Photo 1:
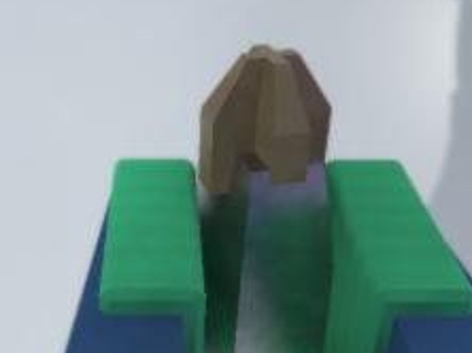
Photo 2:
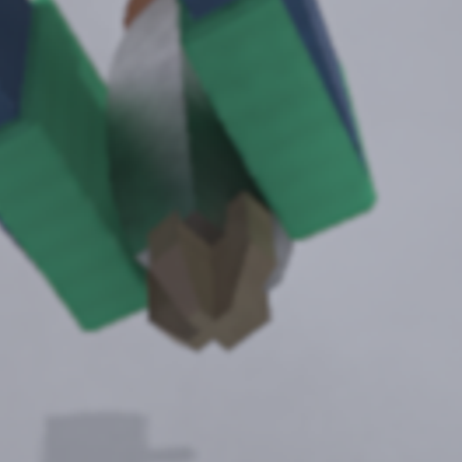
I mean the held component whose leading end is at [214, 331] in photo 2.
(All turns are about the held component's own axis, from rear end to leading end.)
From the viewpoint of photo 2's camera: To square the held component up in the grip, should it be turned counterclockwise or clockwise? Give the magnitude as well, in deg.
clockwise, 17°
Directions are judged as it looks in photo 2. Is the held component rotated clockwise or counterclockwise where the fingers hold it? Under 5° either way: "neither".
counterclockwise
